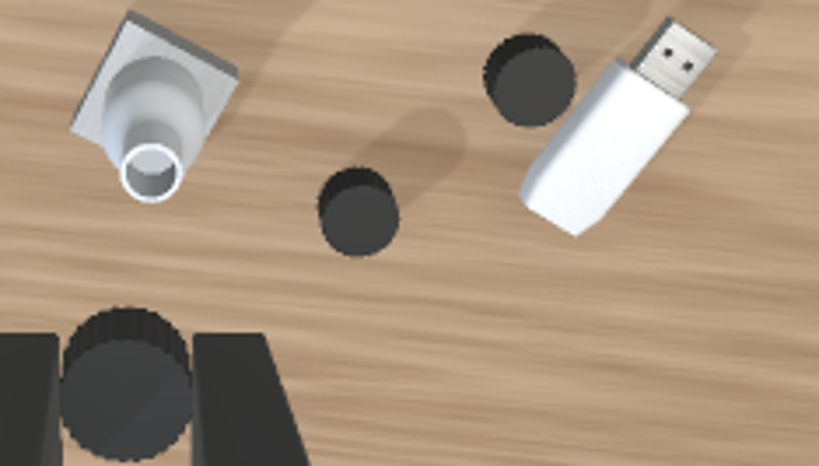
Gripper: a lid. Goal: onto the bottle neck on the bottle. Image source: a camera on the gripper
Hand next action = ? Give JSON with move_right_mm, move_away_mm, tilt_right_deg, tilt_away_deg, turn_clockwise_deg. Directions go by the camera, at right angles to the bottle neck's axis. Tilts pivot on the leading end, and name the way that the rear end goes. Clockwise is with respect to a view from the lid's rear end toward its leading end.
{"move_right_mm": 2.3, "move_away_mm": 4.1, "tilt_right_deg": -1, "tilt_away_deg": 6, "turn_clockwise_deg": 0}
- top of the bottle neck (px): [151, 173]
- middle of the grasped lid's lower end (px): [126, 366]
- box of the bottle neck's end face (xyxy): [120, 143, 182, 202]
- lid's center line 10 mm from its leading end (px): [125, 398]
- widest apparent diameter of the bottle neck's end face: 62 px
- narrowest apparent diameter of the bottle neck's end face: 59 px
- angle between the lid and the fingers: 0°
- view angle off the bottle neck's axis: 21°
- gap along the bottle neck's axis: 81.0 mm
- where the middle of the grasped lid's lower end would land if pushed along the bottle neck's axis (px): [139, 151]
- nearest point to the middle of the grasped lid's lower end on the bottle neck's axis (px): [142, 393]
